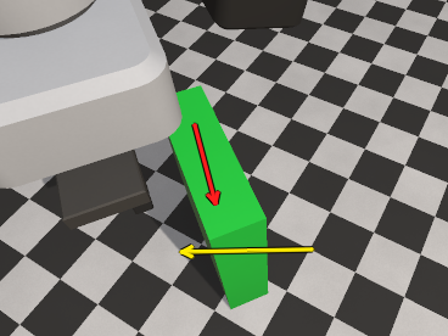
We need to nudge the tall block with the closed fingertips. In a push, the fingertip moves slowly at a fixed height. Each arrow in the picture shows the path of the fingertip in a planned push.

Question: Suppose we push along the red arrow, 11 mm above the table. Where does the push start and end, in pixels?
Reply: From [194, 125] to [215, 203]

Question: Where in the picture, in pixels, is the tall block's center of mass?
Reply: [217, 205]

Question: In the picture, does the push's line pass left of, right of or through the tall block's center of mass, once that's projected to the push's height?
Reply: Through it

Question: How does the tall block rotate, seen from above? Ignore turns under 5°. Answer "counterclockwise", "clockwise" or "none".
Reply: none
